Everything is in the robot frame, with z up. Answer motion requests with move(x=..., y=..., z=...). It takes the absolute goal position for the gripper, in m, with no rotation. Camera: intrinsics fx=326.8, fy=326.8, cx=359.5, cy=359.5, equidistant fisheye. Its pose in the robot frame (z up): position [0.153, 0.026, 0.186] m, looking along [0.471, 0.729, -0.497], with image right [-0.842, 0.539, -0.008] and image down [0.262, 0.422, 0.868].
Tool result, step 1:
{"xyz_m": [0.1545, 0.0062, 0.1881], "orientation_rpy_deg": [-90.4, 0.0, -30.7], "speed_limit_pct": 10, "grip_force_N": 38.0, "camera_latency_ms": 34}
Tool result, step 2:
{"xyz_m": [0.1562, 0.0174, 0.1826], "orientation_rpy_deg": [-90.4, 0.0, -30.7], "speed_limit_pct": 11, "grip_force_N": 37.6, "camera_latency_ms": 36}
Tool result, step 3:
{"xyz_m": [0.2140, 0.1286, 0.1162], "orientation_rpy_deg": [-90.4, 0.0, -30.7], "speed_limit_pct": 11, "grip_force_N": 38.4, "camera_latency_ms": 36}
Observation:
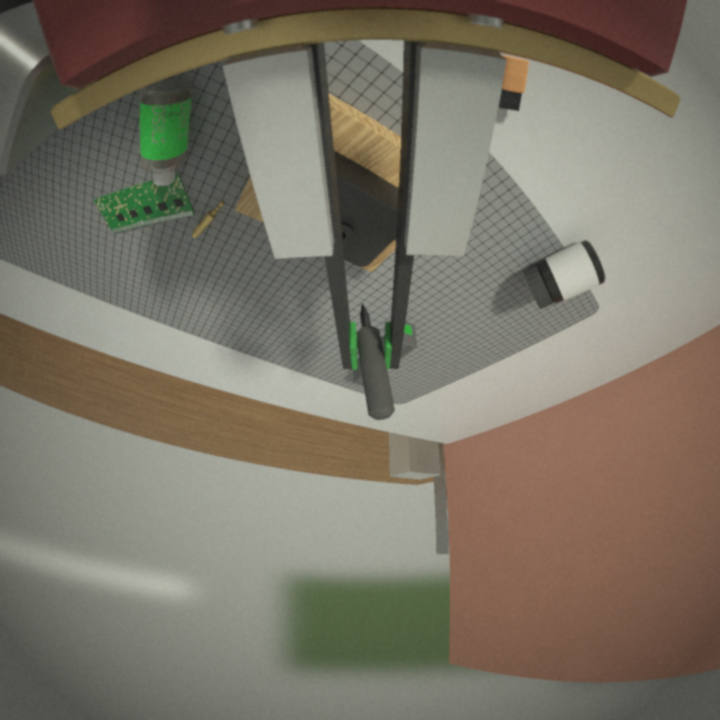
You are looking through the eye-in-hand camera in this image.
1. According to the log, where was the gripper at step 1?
[0.1545, 0.0062, 0.1881]

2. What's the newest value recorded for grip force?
38.4 N

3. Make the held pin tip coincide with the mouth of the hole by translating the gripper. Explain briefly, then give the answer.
Now at [0.2140, 0.1286, 0.1162]
Move by [0.0066, -0.0109, -0.0413]
x: 0.2140 + 0.0066 = 0.2206
y: 0.1286 - 0.0109 = 0.1177
z: 0.1162 - 0.0413 = 0.0749
Answer: move(x=0.2206, y=0.1177, z=0.0749)

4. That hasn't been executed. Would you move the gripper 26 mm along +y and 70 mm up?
move(x=0.2140, y=0.1546, z=0.1862)
